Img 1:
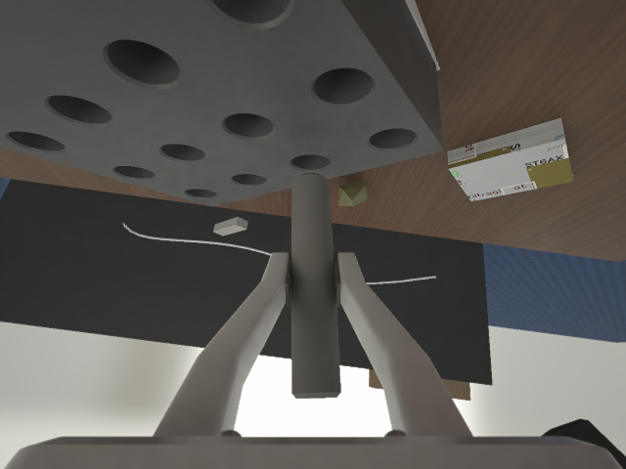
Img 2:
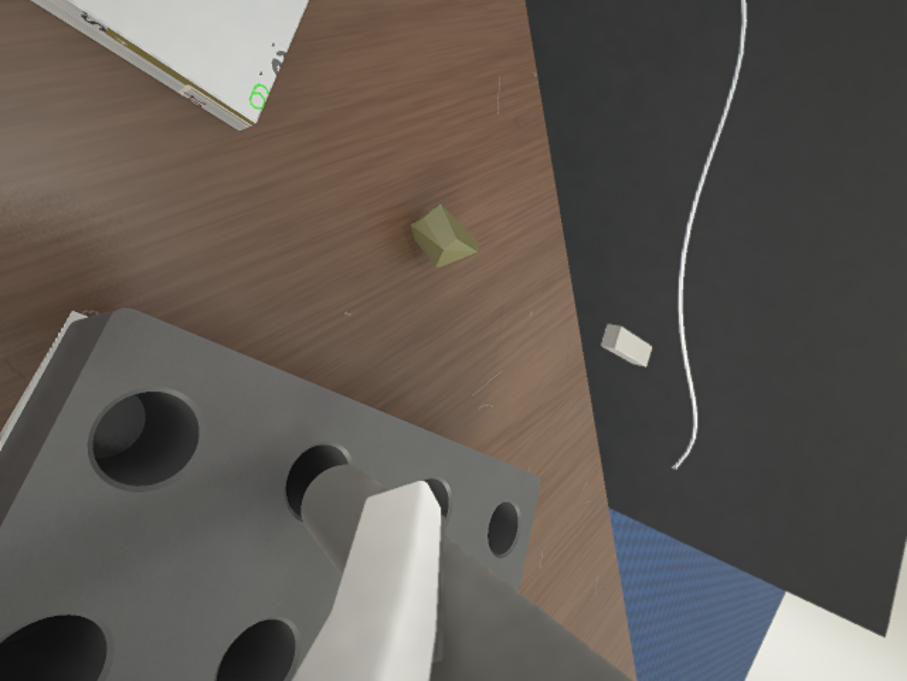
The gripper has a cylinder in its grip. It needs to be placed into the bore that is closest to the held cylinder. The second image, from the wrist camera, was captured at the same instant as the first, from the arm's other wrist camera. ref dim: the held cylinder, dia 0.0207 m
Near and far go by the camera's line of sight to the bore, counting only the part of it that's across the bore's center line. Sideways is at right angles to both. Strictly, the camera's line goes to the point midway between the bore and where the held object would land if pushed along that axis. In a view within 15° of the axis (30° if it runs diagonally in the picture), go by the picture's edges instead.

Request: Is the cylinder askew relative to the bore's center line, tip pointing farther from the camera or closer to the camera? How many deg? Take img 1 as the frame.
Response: 15° farther
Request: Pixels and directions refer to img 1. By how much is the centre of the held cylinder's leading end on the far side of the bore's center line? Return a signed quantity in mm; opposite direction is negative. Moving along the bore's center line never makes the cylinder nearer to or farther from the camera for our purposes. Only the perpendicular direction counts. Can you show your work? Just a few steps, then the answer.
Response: Img 1: tip at (310,181), bore at (310,163)
Img 2: tip at (336,499), bore at (321,482)
Let g be the gap along the axis, d the offset away from img 1's camera, and s the offset to the right in img 1
s ≈ -0.2 mm
In img 1 it looks 9.9 mm out along the axis: 0.92 g + 0.4 d = 9.9
In img 2 it looks 3.2 mm across the axis (down is positive): -0.84 d - 0.53 s = 3.2
Solving: g = 12.4 mm, d = -3.7 mm
Final answer: -3.7
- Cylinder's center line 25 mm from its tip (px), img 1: (311,221)
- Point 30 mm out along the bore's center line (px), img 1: (310,214)
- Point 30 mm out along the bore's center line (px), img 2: (385,502)
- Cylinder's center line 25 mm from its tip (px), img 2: (374,537)
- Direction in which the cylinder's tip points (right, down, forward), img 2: [-0.55, -0.09, 0.83]
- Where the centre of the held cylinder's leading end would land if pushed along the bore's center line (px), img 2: (312,491)
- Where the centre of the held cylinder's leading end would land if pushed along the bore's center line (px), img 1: (310,161)
